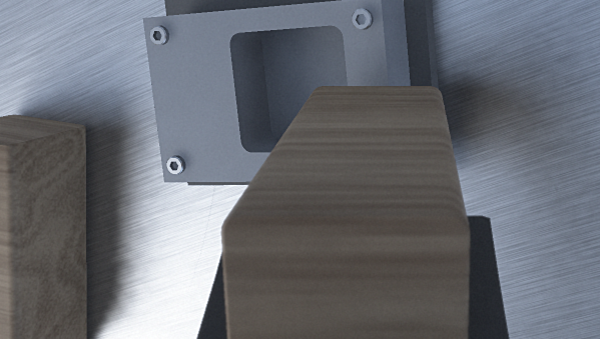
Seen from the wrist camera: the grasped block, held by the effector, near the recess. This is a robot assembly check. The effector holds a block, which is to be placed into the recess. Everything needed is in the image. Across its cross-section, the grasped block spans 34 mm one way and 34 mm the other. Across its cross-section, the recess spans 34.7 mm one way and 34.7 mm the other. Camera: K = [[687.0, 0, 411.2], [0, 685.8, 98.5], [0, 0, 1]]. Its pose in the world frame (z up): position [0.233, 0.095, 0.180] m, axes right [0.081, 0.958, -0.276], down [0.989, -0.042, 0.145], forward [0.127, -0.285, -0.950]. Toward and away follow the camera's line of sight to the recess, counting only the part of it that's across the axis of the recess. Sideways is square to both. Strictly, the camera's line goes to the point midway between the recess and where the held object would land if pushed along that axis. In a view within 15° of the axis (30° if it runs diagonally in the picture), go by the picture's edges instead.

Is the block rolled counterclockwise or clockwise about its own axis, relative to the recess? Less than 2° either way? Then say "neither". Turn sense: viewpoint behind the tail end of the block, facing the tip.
Clockwise

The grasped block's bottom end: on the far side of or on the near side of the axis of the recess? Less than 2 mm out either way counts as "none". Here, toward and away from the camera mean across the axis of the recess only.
Near side

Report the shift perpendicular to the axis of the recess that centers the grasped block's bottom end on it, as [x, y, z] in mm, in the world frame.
[-15.8, -26.4, 0.0]

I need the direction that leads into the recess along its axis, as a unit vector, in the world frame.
[0.00, 0.00, -1.00]

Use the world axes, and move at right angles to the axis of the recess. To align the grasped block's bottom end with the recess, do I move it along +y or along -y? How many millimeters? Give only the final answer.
26.4 mm -y

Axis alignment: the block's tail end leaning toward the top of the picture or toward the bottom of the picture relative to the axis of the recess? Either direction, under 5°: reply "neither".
Down

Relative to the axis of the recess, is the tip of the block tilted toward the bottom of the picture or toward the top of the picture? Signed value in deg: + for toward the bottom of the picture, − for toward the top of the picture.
-10

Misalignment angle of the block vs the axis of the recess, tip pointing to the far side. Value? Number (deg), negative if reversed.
13

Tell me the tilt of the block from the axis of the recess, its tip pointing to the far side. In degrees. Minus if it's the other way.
13
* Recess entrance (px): [290, 91]
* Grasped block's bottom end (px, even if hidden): [377, 148]
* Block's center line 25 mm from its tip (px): [372, 179]
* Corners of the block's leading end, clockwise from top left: [313, 87], [440, 87], [439, 207], [317, 207]
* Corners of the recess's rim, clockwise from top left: [228, 33], [341, 24], [353, 150], [242, 152]
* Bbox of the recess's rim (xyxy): [228, 24, 353, 152]
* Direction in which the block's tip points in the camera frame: [0.00, -0.21, 0.98]
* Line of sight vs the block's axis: 17°
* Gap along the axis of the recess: 5.6 mm
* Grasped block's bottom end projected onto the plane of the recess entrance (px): [384, 144]
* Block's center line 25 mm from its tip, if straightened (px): [342, 171]
